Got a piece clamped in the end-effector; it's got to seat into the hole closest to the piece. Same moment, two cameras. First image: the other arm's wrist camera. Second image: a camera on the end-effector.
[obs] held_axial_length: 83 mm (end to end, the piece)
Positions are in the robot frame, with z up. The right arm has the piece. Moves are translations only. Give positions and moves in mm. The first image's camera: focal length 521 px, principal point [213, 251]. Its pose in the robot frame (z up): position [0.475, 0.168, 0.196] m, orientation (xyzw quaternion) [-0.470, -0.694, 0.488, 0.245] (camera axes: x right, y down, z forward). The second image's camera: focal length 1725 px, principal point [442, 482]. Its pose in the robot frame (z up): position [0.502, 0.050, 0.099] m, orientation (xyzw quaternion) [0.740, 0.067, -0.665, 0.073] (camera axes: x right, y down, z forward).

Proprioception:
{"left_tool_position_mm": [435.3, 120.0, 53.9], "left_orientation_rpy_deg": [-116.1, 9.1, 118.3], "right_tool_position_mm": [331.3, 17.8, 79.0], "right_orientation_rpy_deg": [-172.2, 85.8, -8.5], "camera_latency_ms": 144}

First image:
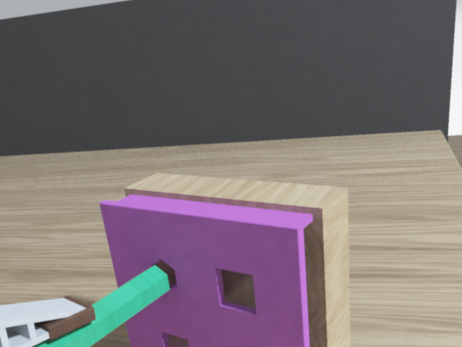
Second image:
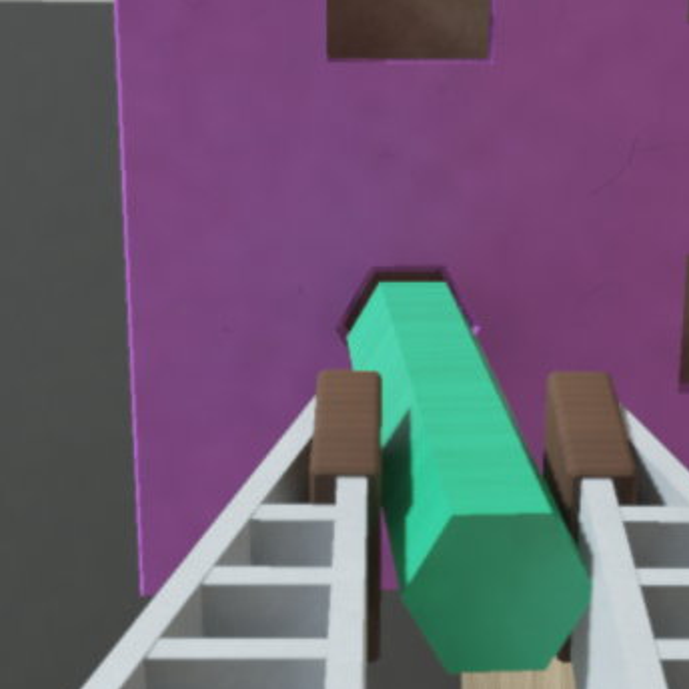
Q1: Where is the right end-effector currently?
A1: [331.3, 17.8, 79.0]
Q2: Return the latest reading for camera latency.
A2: 144 ms
